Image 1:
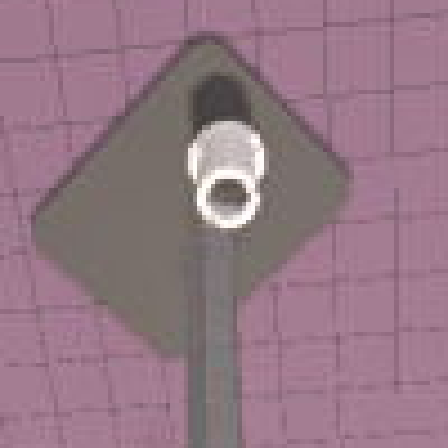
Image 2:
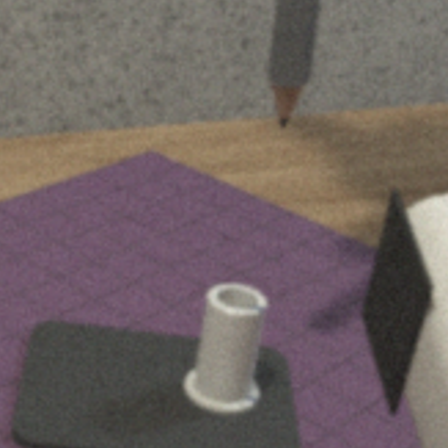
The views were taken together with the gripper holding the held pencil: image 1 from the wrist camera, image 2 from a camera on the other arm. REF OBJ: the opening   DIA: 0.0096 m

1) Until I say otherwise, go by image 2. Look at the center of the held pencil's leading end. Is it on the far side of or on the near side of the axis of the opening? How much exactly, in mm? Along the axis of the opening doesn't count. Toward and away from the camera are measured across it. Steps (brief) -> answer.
Image 2: leading end at (282, 127), opening at (237, 298)
Image 1: leading end at (210, 218), opening at (228, 198)
Let g be the gap along the axis, d the offset away from image 2's camera, and s the offset to the right in image 2
s ≈ 3.3 mm
In image 2 it looks 38.5 mm out along the axis: 0.88 g + 0.48 d = 38.5
In image 1 it looks 3.4 mm out along the axis: 0.34 g - 0.76 d - 0.55 s = 3.4
Solving: g = 38.2 mm, d = 10.2 mm
Answer: 10.2 mm to the far side
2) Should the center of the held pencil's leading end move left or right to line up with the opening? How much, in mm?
3.3 mm left
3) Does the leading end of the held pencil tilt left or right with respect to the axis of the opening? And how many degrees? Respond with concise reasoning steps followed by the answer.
Leading end at (282, 127)
20 mm back along its center line: (293, 40)
If it were straight, that would be at (298, 38)
The difference has a component of 5.0 px left
At about 4.85 px/mm, that's 5.0 / 4.85 = 1.0 mm
Its rear end leans asin(1.0 / 20) = 3° that way, so its leading end points right
Answer: 3° right
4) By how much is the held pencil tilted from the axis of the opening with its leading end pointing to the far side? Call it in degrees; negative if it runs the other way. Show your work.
If it were straight, the held pencil would be seen about 70° from end-on
It's seen about 65° from end-on
Its rear end leans 70 - 65 = 5° to the near side, so its leading end points to the far side
Answer: +5
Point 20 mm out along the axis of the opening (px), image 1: (229, 233)
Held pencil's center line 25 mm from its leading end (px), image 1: (211, 284)
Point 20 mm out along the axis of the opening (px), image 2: (250, 219)
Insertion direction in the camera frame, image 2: [-0.06, 0.89, 0.45]
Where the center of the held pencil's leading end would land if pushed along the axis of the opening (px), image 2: (255, 279)
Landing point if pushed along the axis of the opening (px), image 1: (210, 151)
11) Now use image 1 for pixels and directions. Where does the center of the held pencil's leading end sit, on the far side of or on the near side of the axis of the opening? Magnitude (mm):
10.2 mm to the near side
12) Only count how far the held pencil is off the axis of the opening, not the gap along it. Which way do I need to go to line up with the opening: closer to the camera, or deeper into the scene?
Deeper into the scene.
